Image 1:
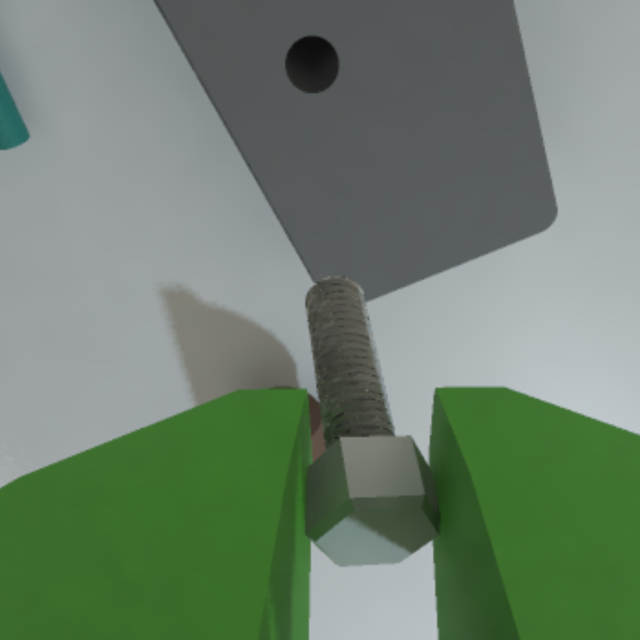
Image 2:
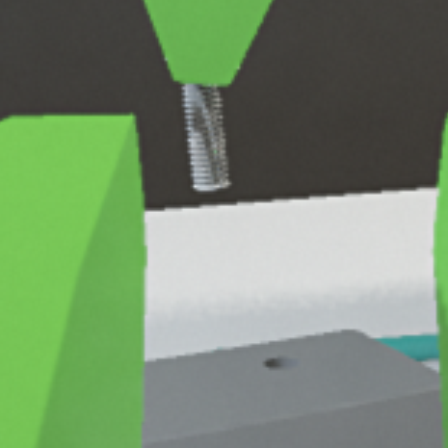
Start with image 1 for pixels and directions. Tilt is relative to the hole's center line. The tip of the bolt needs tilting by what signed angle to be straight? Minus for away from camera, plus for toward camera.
-4°
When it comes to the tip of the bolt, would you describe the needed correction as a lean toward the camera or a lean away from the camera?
Away
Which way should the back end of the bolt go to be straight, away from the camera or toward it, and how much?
Toward the camera, 4 degrees.
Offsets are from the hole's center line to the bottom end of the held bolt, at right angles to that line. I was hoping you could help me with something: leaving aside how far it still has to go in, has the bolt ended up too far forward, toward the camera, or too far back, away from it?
back
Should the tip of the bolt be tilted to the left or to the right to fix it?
The tip should be tilted to the right.
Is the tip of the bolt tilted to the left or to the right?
The tip is tilted to the left.
